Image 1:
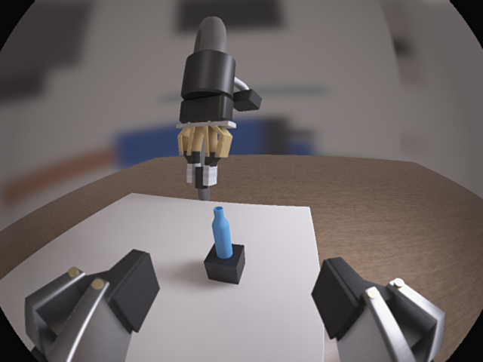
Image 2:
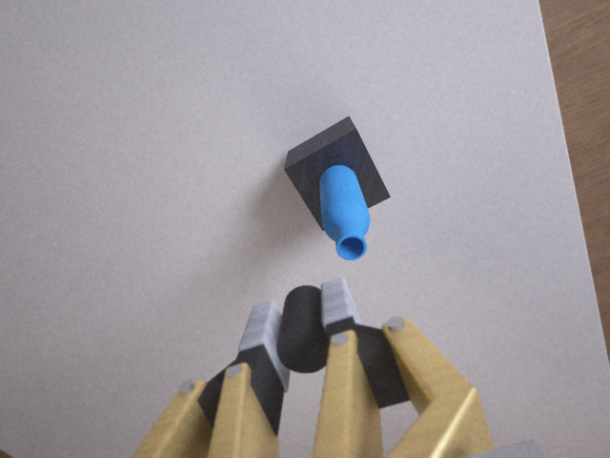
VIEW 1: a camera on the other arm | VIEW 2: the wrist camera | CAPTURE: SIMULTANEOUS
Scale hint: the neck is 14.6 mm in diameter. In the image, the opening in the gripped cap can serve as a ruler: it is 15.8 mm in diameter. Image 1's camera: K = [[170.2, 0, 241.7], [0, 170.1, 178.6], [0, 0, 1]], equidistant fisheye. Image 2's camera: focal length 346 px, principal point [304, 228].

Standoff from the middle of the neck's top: 30.3 mm
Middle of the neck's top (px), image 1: [218, 208]
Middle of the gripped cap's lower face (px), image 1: [201, 187]
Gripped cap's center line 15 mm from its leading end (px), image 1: [201, 177]
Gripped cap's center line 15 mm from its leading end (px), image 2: [305, 325]
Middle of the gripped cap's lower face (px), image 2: [307, 305]

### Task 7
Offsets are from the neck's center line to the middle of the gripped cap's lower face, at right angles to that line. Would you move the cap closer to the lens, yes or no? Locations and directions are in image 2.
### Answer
Yes
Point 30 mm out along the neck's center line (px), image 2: [359, 286]
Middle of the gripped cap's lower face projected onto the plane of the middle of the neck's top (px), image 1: [204, 206]
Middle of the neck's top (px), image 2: [351, 247]
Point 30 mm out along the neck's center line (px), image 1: [215, 189]
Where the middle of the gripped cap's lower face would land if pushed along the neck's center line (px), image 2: [307, 264]

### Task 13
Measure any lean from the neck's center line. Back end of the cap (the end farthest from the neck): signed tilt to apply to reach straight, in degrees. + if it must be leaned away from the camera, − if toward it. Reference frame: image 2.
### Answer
11°

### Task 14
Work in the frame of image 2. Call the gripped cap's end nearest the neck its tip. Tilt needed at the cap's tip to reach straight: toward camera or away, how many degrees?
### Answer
Toward, 11°
